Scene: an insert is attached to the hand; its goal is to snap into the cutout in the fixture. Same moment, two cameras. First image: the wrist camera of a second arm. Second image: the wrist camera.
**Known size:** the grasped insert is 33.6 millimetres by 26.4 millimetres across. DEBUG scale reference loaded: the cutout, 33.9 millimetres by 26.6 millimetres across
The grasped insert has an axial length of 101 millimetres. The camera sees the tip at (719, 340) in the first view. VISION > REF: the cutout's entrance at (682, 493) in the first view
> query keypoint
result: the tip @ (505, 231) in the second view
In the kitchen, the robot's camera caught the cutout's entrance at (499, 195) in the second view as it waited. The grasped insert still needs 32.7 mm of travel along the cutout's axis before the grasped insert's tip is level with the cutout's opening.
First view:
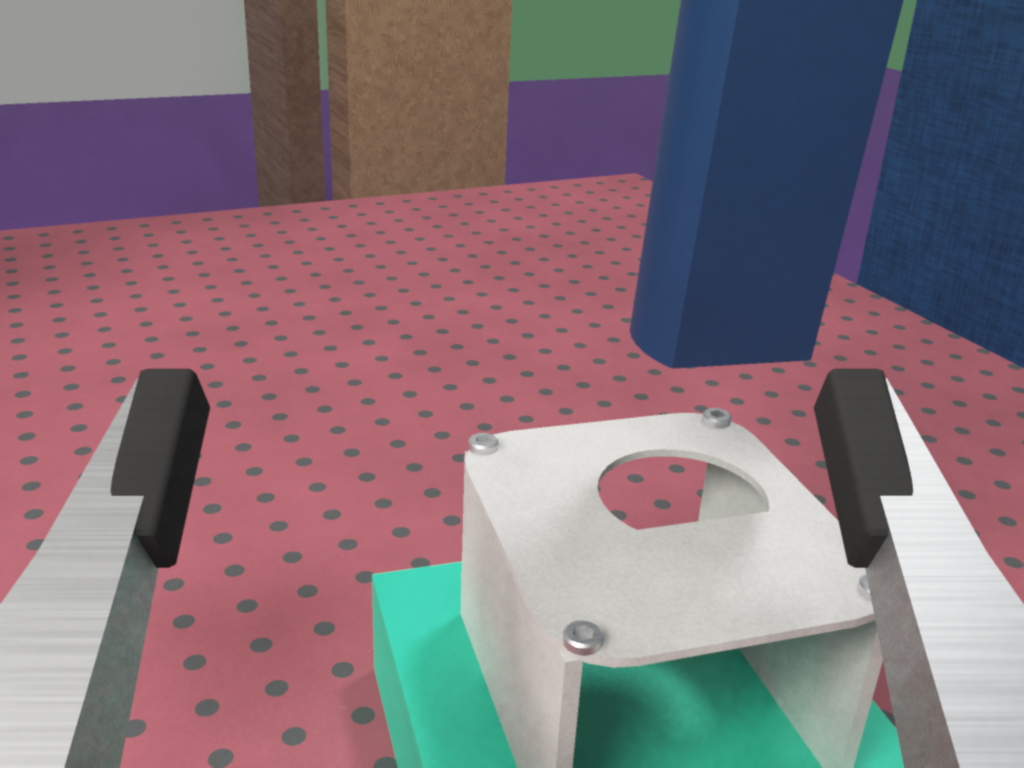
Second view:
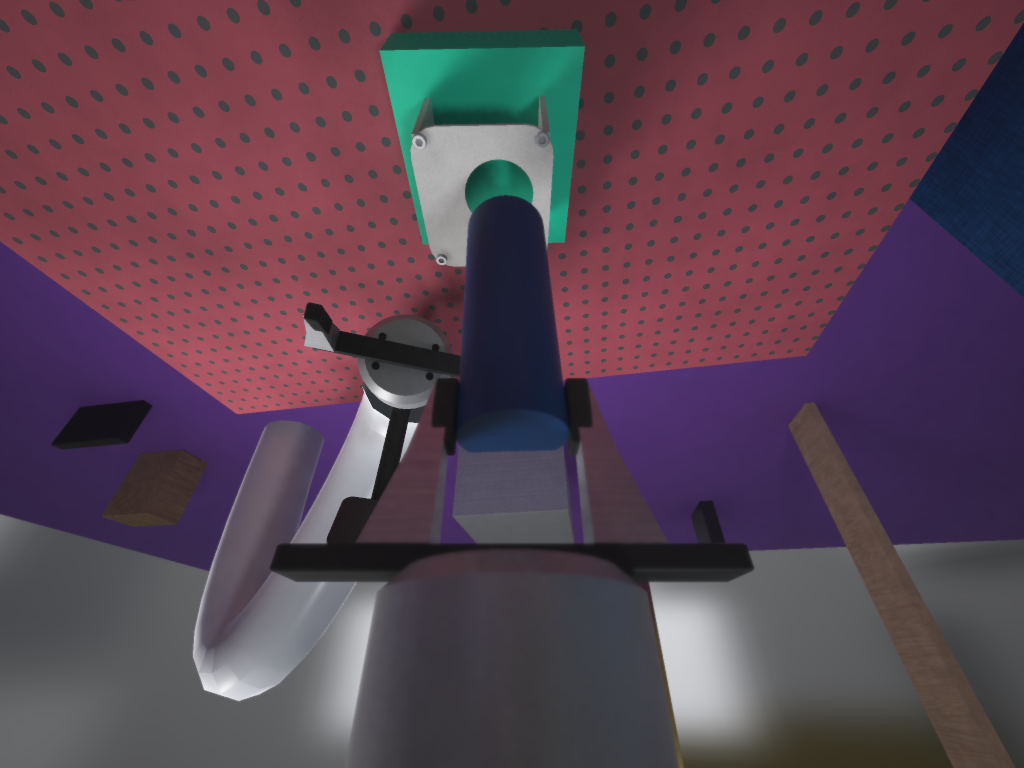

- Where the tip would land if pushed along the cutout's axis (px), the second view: (506, 193)
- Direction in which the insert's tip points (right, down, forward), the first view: [-0.08, 0.87, 0.49]
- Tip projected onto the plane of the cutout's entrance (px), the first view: (697, 488)

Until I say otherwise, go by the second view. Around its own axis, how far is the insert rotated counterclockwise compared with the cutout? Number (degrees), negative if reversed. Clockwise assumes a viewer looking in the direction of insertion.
-1

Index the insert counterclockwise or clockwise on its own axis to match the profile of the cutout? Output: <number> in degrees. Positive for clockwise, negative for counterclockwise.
-1
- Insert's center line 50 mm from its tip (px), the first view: (776, 64)
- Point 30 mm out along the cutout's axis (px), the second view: (497, 230)

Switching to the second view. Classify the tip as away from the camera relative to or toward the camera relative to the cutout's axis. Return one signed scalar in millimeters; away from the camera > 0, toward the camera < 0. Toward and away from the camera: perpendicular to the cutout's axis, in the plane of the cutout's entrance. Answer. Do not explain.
-1

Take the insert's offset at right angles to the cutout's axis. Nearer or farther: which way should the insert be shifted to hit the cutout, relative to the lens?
Farther
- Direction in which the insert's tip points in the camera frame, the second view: [-0.03, -0.83, 0.56]
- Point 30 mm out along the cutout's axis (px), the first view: (702, 357)

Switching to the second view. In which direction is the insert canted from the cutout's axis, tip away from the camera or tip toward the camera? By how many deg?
Toward, 2°

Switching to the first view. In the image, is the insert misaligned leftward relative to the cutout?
No

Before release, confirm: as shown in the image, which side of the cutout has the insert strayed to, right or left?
Right
